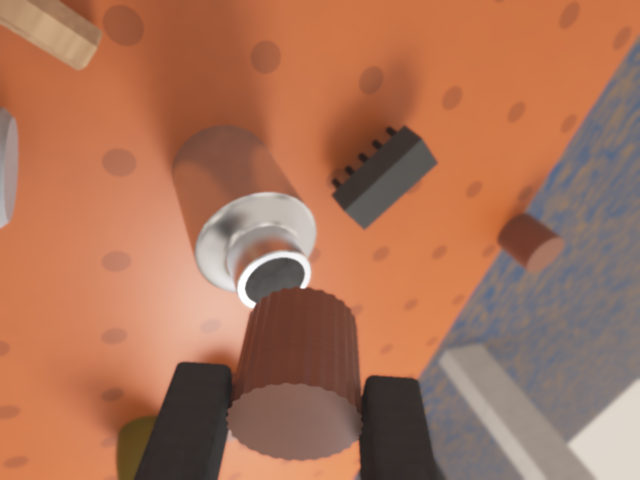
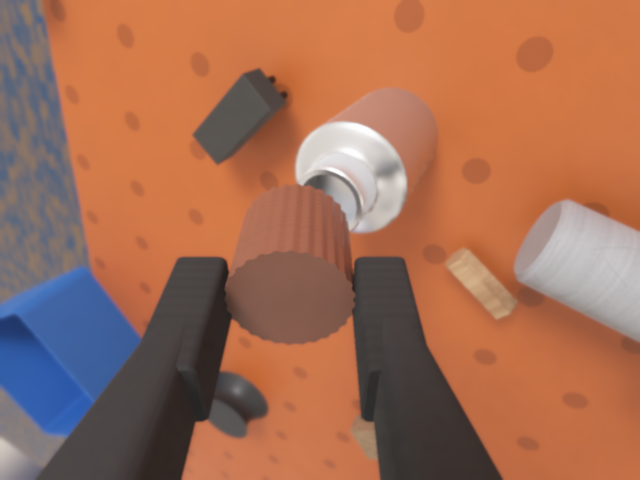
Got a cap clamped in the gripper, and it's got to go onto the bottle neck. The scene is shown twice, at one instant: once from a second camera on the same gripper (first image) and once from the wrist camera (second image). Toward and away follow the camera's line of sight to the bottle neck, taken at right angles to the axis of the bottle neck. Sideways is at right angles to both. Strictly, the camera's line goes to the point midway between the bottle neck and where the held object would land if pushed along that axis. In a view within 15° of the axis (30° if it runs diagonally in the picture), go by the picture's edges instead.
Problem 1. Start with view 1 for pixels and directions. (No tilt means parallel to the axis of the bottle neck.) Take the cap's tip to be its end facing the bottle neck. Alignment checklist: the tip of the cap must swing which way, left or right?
left
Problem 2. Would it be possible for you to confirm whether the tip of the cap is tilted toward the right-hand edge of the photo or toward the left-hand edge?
It is tilted toward the right-hand edge.
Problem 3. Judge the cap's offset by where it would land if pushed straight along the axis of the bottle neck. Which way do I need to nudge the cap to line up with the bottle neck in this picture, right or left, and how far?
Left, 1 mm
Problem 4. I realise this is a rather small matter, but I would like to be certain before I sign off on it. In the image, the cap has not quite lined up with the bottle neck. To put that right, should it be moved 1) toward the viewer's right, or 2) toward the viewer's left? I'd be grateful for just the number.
2
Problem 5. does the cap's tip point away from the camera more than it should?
yes
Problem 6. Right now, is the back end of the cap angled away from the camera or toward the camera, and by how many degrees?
Toward the camera, 12 degrees
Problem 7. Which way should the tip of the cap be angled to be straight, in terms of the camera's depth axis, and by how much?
Toward the camera, 12°
